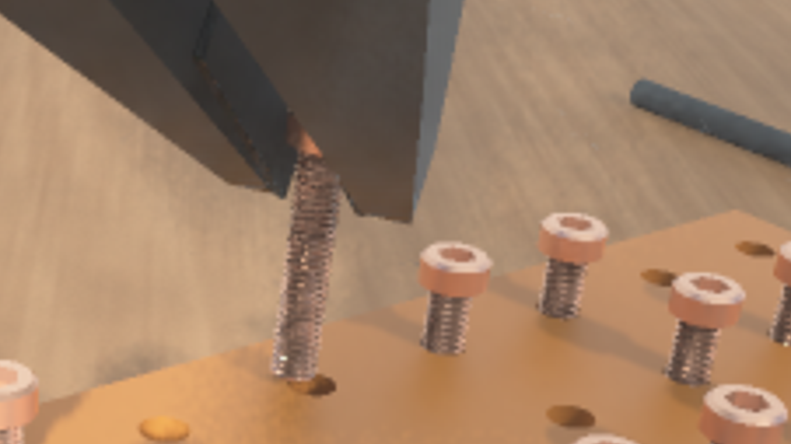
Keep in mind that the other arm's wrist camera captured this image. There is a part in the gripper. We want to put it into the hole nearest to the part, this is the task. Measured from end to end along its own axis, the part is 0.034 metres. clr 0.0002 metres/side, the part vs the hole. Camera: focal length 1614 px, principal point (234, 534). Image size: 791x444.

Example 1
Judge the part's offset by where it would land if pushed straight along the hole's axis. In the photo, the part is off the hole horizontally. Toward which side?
The left side
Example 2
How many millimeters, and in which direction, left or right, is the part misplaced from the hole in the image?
2.6 mm, left
